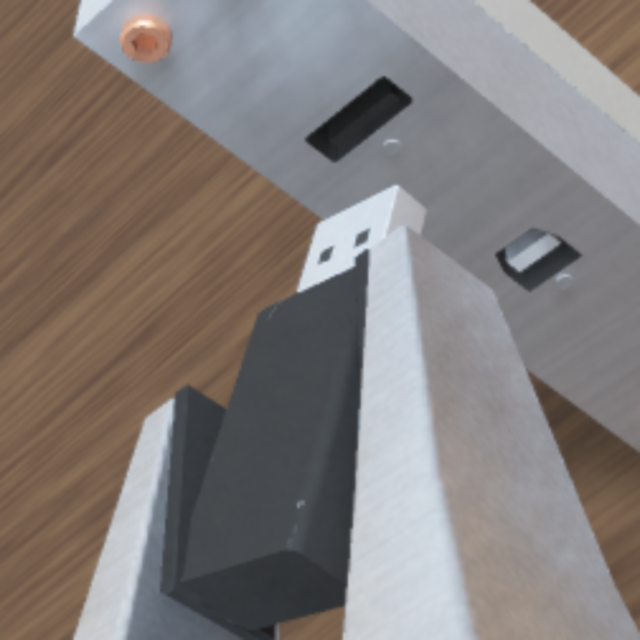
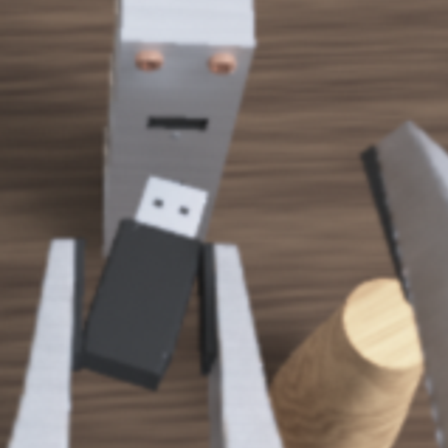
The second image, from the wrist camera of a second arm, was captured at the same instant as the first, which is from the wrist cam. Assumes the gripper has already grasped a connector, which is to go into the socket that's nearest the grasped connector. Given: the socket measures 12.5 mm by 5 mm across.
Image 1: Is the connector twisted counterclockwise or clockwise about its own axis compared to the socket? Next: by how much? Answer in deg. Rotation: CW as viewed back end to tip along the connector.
0°
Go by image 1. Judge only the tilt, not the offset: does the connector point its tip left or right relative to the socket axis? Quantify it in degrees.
Right, 15°
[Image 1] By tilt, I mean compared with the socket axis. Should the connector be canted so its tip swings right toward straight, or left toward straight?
Left
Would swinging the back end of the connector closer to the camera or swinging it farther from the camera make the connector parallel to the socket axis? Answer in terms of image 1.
Closer
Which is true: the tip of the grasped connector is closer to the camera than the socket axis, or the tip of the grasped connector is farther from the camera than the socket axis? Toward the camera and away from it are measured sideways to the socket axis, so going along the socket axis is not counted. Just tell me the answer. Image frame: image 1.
Farther
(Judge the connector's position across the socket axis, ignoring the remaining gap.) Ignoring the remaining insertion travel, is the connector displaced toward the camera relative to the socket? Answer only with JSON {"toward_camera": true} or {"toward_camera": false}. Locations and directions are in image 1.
{"toward_camera": false}
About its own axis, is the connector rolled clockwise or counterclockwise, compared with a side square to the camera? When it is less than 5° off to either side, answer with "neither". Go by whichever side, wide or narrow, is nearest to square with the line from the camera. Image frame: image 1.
Clockwise
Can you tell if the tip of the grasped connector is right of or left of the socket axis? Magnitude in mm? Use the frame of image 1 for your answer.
Right, 0.8 mm
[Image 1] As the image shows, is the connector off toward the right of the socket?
Yes
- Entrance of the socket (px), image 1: (358, 120)
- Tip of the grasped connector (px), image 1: (371, 216)
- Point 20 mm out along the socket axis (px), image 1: (365, 246)
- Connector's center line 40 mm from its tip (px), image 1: (270, 584)
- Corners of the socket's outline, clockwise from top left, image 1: (302, 139), (383, 74), (415, 100), (334, 163)
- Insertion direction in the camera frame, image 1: [0.00, -0.54, 0.84]
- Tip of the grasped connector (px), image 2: (177, 189)
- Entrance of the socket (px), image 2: (177, 123)
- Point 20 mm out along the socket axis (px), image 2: (178, 210)
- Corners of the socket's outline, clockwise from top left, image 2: (148, 116), (208, 118), (206, 130), (146, 128)
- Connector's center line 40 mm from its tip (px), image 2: (119, 368)
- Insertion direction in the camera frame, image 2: [0.02, -0.84, 0.54]
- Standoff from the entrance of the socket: 14.7 mm
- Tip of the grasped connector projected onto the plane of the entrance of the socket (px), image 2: (177, 126)
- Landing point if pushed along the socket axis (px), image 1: (365, 125)
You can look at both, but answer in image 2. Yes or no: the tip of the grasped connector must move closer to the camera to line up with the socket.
Yes
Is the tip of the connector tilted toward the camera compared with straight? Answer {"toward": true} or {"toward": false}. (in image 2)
{"toward": false}
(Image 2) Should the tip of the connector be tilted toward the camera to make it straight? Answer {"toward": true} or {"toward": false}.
{"toward": true}
